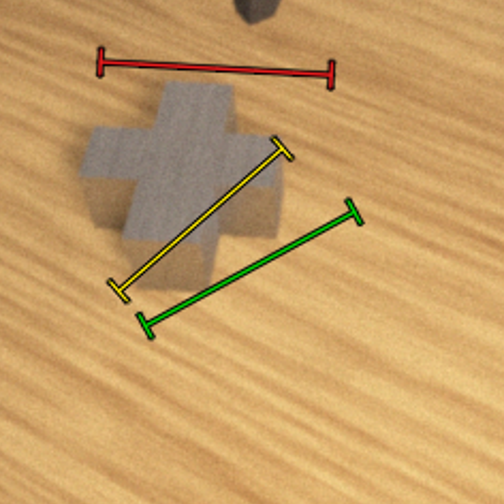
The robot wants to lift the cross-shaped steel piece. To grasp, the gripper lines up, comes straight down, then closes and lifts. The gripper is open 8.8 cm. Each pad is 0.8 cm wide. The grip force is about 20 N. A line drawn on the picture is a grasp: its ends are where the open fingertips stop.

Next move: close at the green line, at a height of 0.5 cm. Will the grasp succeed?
No.
